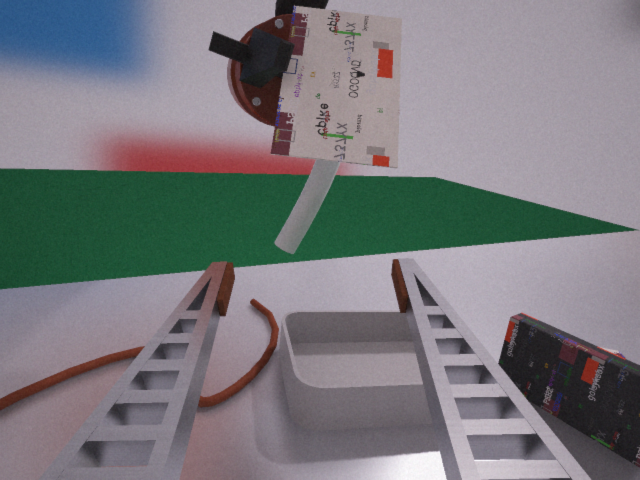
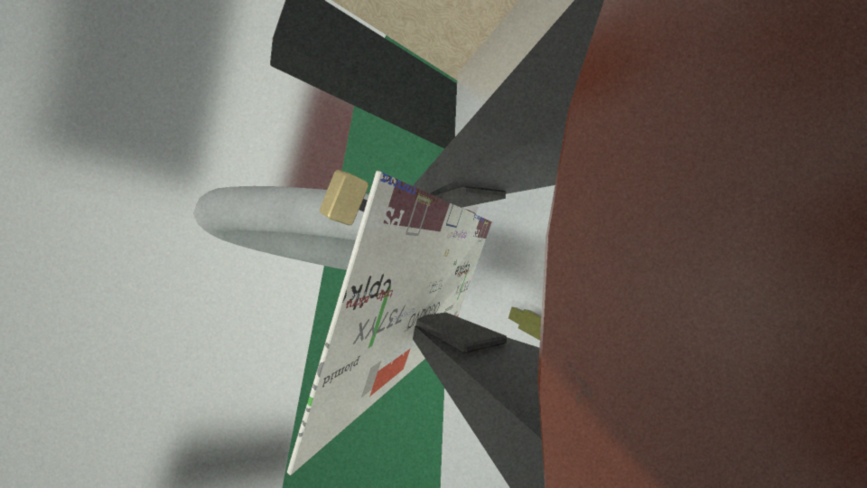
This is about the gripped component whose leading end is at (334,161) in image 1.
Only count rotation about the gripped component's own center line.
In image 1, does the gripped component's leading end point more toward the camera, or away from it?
toward

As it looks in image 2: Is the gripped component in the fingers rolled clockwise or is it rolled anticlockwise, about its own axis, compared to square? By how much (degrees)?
20° clockwise

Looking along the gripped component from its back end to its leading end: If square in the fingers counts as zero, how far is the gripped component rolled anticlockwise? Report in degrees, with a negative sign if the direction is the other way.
-20
